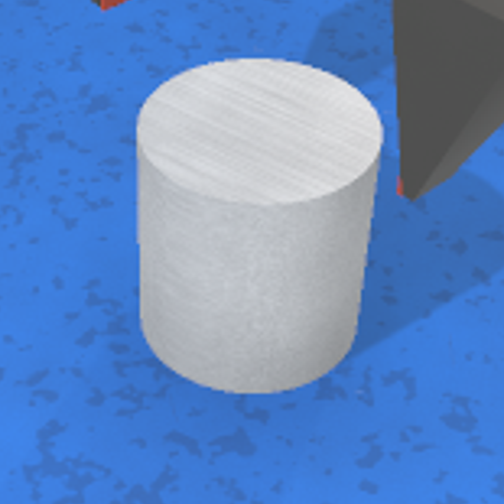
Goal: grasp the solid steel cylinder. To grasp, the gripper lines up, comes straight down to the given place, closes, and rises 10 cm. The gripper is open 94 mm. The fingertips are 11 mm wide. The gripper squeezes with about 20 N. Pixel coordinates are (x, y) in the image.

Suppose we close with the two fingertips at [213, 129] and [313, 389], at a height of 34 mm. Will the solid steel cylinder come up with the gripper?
Yes
